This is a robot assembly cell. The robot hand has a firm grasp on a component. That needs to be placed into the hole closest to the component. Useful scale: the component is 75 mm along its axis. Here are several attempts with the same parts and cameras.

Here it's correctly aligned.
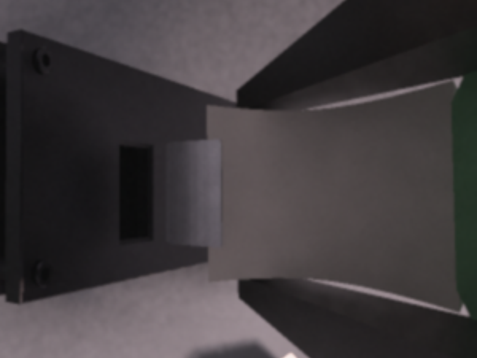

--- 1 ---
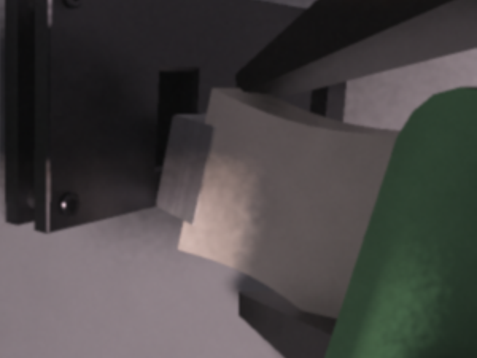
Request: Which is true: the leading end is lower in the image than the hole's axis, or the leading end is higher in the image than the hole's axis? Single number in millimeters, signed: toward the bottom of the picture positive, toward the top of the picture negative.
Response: 9.8
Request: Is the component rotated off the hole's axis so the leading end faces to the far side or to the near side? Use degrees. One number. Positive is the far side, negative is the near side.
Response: 12
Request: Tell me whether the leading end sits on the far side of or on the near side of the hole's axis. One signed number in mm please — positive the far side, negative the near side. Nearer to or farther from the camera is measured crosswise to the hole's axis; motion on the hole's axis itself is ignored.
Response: -0.3
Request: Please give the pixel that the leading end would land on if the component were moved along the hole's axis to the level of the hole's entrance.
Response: (173, 157)

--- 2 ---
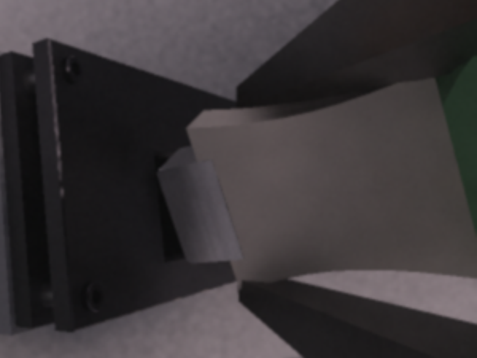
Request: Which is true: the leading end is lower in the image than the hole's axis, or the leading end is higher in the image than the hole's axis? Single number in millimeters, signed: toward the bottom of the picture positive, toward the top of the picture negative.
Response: -0.1
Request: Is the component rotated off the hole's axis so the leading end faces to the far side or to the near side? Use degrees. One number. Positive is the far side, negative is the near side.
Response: -3
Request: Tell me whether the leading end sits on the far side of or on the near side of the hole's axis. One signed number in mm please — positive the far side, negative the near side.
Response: 0.0
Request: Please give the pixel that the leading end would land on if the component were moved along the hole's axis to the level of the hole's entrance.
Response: (176, 205)

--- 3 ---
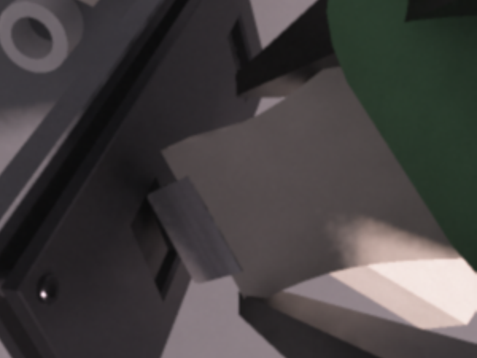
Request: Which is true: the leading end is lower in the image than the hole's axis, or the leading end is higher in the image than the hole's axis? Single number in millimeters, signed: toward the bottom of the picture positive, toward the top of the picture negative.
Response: -2.9
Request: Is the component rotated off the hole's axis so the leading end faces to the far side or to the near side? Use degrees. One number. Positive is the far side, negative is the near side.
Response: 15
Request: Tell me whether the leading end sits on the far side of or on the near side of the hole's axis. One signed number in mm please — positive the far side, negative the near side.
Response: 2.7
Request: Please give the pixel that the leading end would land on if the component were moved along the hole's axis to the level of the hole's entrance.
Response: (164, 227)

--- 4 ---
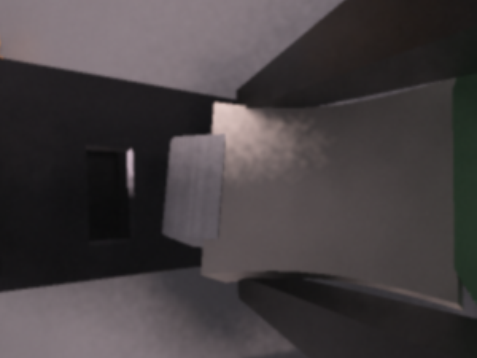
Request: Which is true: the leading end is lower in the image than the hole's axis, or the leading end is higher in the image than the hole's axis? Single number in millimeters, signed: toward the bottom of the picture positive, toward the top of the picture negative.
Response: 0.2
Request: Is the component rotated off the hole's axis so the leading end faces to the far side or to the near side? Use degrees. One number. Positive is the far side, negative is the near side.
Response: -11
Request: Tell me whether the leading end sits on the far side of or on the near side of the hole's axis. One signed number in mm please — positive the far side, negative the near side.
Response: 2.9
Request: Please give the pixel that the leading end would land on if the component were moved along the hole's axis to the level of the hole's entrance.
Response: (119, 195)

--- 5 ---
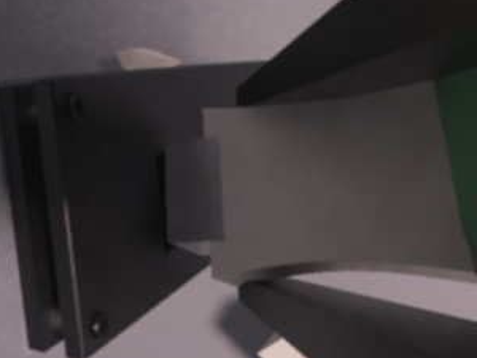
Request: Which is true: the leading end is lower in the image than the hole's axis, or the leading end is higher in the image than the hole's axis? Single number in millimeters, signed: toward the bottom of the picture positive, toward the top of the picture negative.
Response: 0.4
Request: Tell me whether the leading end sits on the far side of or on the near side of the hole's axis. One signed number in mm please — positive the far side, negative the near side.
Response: -2.0
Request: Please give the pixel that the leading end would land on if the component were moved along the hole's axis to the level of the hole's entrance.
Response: (173, 201)

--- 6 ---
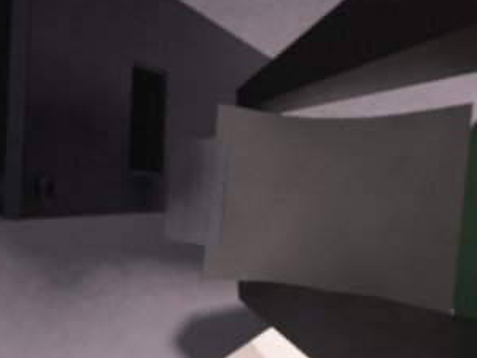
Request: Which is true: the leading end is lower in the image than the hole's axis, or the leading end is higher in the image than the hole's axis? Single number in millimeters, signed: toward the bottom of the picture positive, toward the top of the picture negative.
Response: 15.8
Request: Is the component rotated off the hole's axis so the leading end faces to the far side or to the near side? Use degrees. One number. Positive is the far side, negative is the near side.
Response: -1
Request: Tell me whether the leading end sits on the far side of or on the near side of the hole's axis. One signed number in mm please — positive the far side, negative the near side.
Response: 8.8
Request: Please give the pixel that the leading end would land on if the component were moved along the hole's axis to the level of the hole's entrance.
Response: (164, 187)

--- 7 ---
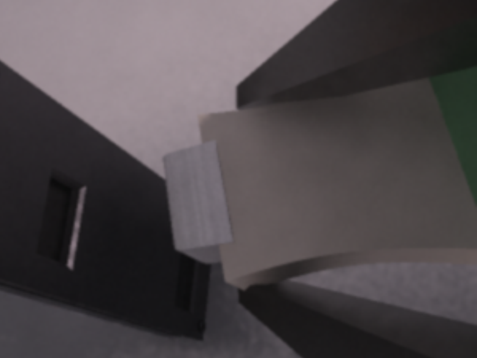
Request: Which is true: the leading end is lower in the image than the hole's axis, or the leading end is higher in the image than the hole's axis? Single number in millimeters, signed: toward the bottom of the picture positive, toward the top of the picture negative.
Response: -3.7
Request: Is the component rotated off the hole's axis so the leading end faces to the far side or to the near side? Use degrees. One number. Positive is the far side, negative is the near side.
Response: -3
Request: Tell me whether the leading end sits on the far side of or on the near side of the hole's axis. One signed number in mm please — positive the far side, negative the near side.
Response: -3.2
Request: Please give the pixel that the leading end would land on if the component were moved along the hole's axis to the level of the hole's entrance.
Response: (56, 206)
